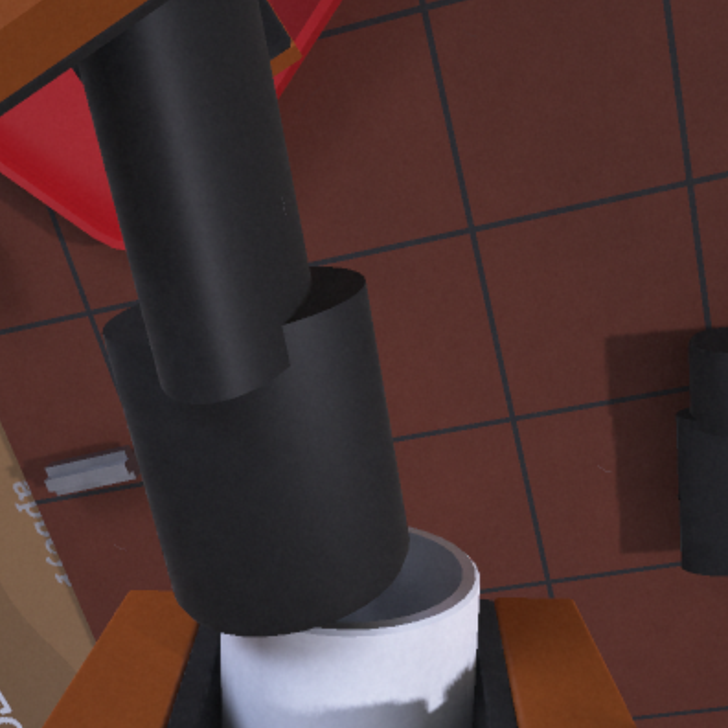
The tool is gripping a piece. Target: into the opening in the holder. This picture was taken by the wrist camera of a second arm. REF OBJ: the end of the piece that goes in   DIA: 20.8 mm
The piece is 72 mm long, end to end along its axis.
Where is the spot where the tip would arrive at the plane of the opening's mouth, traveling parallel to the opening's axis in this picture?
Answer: (294, 590)
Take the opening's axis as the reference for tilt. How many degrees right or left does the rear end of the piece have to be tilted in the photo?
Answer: 11° right.
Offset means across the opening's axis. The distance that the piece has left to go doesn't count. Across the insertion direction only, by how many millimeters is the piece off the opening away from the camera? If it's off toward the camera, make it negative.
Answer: -5 mm
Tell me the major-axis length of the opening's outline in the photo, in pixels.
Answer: 225
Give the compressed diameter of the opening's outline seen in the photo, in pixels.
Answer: 97
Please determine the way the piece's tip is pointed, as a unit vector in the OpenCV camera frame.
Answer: [0.15, 0.93, 0.32]
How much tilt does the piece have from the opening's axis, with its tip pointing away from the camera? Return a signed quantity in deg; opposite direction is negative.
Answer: 6
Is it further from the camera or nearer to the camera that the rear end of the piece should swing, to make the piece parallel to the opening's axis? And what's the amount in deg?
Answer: 6 deg further
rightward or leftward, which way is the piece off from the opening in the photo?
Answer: leftward
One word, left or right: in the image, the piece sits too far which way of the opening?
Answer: left
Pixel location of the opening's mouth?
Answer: (350, 567)
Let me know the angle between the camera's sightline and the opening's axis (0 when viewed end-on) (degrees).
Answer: 65
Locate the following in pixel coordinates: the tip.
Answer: (294, 566)
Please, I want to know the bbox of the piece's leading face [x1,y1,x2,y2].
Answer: [182, 510, 404, 636]
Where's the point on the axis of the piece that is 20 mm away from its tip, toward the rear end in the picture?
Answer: (247, 352)
